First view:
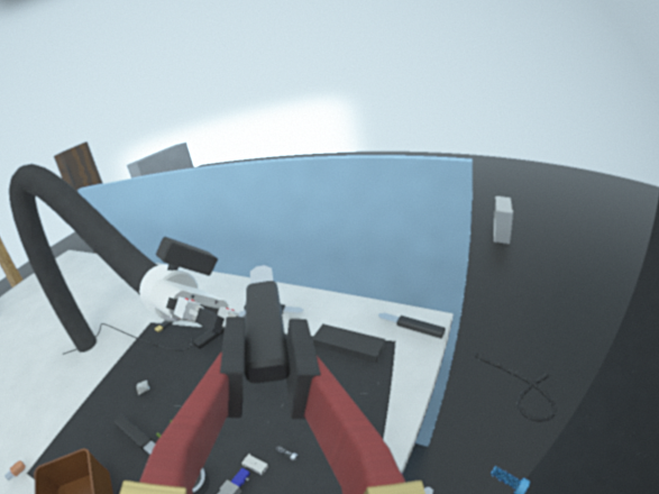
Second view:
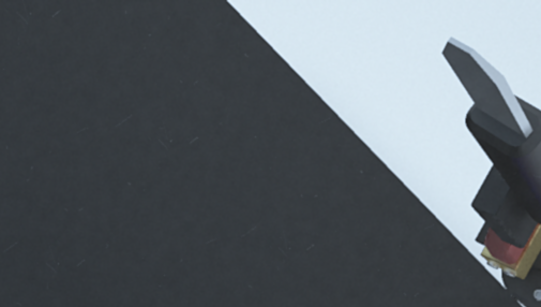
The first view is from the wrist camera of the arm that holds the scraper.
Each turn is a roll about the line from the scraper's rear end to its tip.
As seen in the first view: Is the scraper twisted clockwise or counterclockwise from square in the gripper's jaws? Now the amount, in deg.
counterclockwise, 12.0 deg

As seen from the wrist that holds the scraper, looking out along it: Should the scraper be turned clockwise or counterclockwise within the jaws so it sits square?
clockwise

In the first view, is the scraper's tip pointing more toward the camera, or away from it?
away

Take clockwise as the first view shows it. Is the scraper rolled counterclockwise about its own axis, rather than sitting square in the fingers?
yes

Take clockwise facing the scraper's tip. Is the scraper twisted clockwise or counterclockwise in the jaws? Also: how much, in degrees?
clockwise, 12.0 deg
